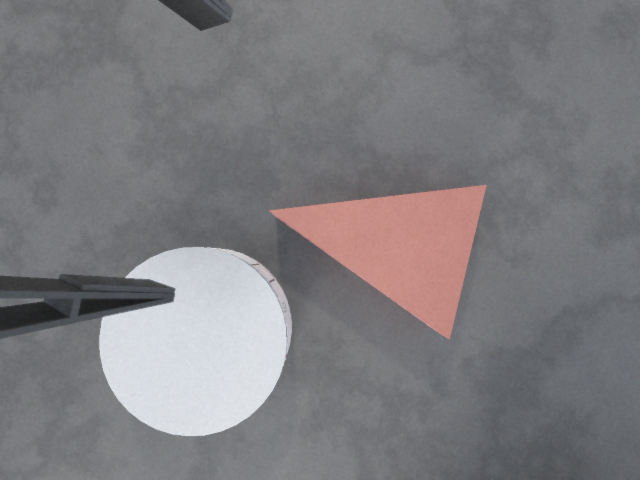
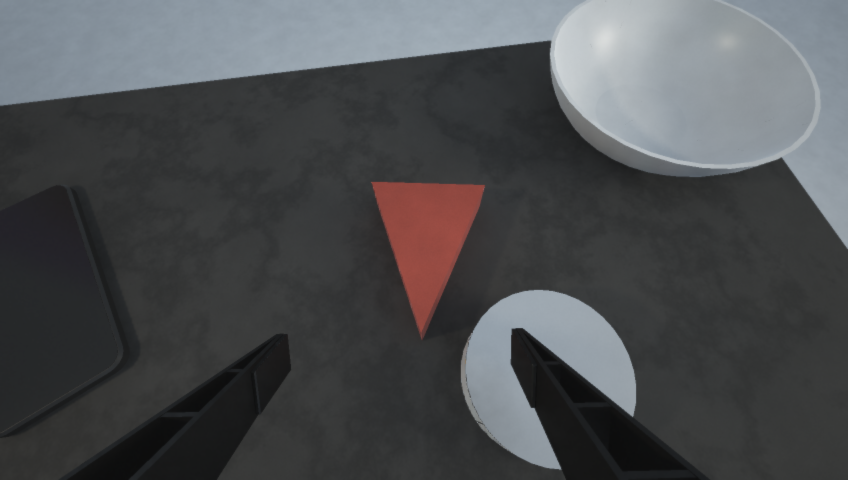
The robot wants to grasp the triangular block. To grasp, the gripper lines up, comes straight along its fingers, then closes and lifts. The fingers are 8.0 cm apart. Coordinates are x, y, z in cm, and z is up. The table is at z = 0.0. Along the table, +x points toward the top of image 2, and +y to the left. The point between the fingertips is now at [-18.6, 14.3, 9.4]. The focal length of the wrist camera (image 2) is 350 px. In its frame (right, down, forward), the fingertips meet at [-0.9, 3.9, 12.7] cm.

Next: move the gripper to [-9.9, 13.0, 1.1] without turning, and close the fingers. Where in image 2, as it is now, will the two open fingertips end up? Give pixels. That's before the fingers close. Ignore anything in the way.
[373, 234] and [490, 231]

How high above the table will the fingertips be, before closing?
1.1 cm

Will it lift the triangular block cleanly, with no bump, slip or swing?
Yes

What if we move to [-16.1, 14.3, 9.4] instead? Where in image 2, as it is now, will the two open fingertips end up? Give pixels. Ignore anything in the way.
[300, 285] and [504, 280]

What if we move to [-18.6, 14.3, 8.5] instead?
[297, 354] and [506, 349]

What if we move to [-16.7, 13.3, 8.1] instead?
[332, 308] and [523, 304]

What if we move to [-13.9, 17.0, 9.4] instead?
[243, 235] and [434, 230]

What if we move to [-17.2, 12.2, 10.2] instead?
[347, 309] and [572, 303]

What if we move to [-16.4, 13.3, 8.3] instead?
[330, 299] and [523, 295]

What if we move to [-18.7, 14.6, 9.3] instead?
[280, 355] and [501, 350]
